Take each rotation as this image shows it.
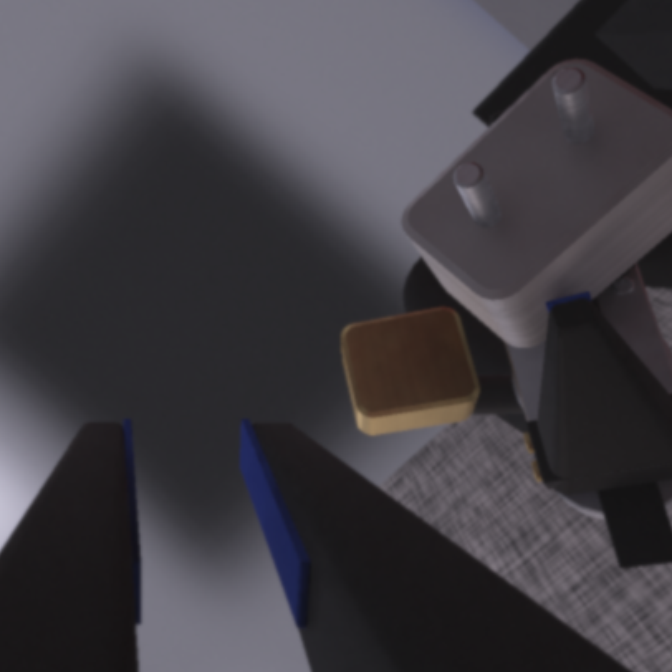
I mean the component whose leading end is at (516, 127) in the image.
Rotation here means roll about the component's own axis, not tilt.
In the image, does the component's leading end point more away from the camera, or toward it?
Toward
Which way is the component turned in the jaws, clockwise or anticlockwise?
Anticlockwise
